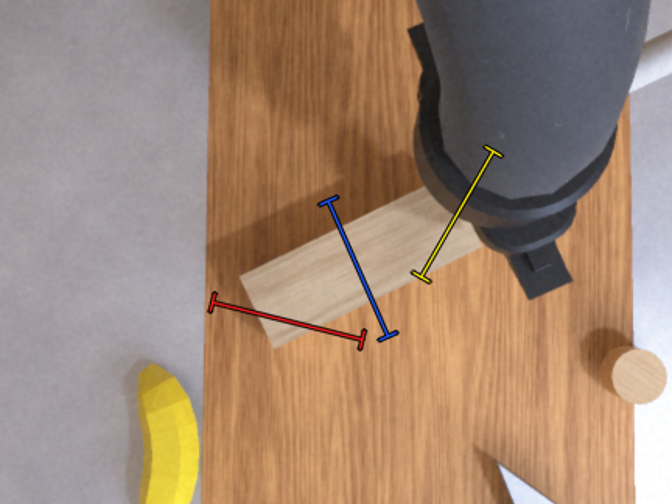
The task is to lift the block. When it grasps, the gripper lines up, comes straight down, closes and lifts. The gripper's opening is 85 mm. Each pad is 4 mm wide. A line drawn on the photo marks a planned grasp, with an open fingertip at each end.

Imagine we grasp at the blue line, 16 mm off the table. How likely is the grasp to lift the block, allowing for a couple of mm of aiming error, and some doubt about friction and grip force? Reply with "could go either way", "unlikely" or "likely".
likely
